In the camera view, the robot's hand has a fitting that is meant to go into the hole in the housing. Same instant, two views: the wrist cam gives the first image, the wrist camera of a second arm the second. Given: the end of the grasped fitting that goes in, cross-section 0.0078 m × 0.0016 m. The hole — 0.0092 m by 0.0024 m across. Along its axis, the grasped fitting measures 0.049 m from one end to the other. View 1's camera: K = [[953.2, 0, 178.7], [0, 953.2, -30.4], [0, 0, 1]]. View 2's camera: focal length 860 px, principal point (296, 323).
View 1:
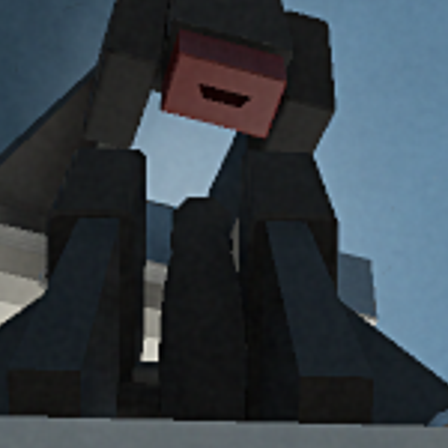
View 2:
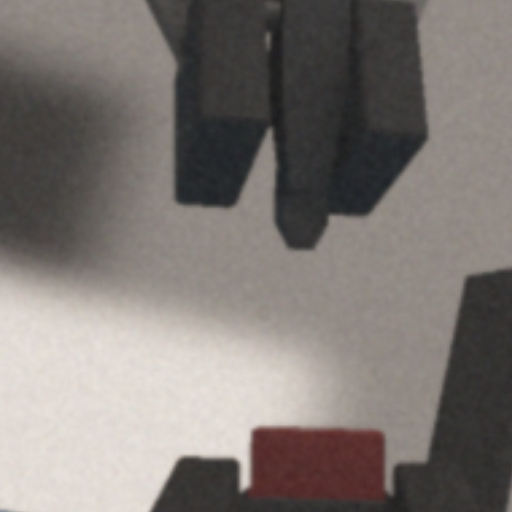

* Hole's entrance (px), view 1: (223, 96)
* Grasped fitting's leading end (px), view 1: (201, 199)
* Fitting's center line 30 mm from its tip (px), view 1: (201, 376)
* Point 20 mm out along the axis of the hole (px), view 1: (228, 165)
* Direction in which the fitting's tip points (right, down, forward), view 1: [0.02, -0.41, 0.91]
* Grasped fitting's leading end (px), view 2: (301, 250)
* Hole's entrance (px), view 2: (317, 428)
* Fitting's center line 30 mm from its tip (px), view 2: (308, 30)
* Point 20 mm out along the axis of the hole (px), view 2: (321, 284)
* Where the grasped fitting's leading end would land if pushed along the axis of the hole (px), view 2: (296, 428)
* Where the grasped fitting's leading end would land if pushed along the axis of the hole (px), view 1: (199, 112)
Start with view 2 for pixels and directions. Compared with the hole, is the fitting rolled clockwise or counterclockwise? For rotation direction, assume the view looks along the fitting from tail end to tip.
Counterclockwise
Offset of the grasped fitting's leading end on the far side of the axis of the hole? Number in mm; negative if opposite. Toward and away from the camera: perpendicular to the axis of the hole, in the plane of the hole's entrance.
-3.7
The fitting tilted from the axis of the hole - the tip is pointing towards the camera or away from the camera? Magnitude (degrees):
Away, 4°
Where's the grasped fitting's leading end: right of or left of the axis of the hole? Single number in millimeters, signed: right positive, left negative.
-2.9
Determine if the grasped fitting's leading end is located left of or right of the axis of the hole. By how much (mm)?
Left, 2.9 mm
